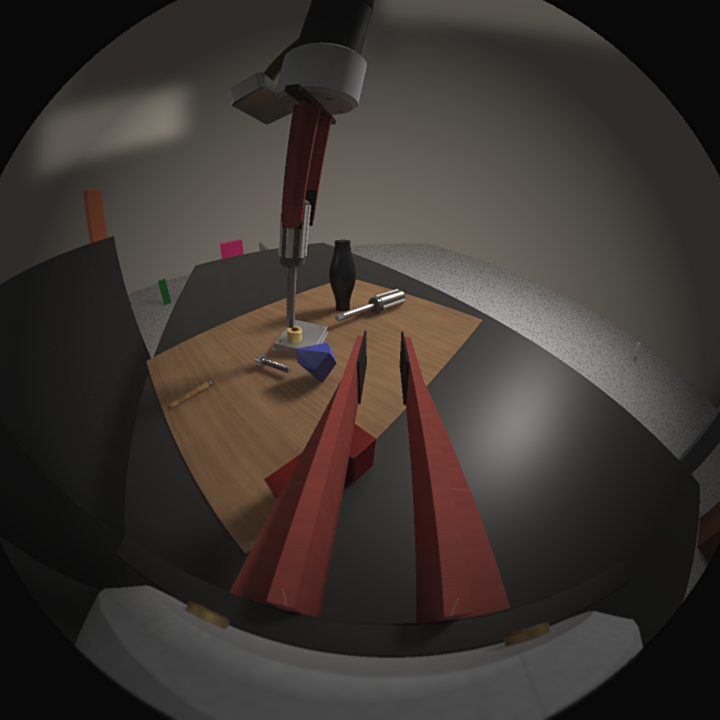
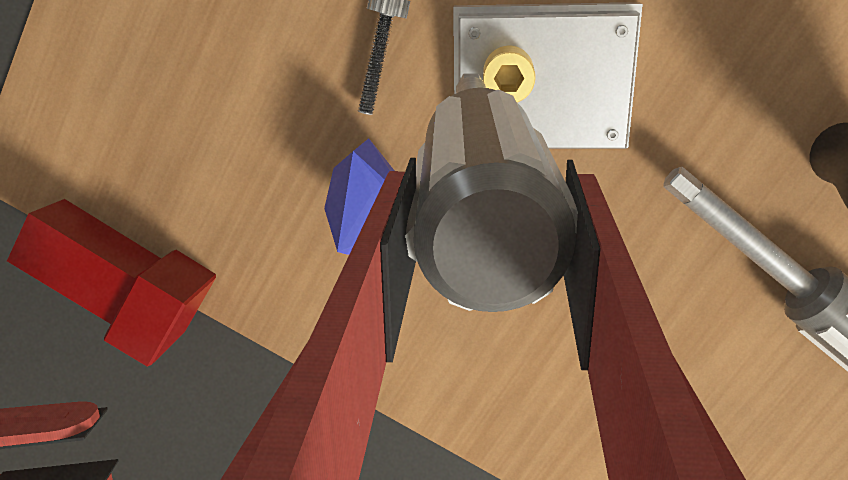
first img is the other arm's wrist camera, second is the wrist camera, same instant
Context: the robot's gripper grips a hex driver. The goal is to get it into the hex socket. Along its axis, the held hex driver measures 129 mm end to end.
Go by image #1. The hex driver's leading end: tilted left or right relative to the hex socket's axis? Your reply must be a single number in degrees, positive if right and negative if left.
1

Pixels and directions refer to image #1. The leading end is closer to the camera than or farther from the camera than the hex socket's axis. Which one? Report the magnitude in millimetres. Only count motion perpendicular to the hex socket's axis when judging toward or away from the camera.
11 mm closer

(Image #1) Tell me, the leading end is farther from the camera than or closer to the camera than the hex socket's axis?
closer

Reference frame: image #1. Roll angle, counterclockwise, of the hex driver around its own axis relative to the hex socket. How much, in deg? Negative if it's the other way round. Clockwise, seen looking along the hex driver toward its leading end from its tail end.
-1

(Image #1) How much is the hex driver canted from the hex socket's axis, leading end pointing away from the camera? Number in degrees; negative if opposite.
-4

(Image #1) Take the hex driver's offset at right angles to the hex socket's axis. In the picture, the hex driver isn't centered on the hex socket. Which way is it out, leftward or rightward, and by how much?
Leftward, 4 mm
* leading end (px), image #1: [290, 326]
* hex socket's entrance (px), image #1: [294, 329]
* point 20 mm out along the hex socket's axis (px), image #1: [295, 313]
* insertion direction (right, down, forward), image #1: [-0.16, 0.79, 0.59]
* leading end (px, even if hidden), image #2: [470, 86]
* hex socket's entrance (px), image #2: [509, 78]
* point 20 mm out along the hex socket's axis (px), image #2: [510, 92]
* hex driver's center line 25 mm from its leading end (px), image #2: [473, 102]
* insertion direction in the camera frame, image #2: [0.09, -0.42, 0.90]
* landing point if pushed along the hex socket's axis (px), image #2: [471, 79]
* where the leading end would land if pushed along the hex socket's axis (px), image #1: [290, 334]
